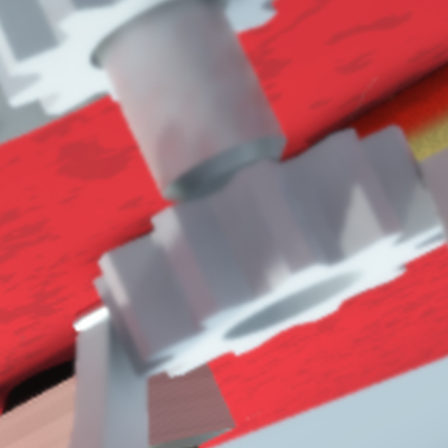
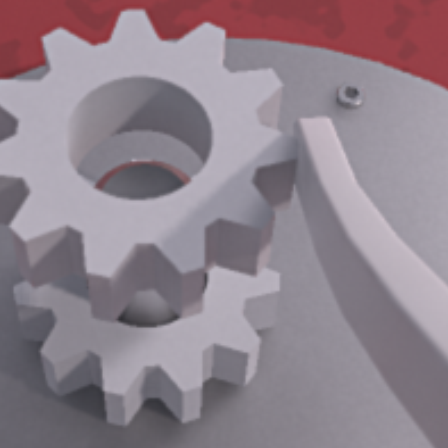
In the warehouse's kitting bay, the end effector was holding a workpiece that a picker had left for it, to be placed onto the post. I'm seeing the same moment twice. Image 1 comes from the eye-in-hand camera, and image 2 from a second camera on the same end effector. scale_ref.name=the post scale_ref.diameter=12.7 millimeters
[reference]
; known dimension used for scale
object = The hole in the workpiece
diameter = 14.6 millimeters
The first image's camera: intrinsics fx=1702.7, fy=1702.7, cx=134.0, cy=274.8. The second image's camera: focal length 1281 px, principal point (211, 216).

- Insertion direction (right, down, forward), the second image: [-0.03, 0.50, 0.87]
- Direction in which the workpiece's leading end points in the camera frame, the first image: [-0.41, -0.89, 0.20]
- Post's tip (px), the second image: (145, 202)
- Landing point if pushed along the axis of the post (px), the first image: (234, 180)
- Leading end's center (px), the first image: (248, 208)
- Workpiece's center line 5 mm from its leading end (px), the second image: (140, 163)
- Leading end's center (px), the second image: (141, 188)
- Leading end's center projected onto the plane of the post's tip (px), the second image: (141, 202)
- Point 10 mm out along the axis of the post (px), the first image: (276, 278)
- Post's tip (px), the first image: (231, 182)
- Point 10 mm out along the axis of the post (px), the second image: (143, 152)
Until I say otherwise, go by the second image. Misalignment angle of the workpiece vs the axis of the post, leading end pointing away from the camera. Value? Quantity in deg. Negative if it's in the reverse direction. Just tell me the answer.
0
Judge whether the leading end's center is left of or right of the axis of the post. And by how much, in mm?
Left, 0.4 mm
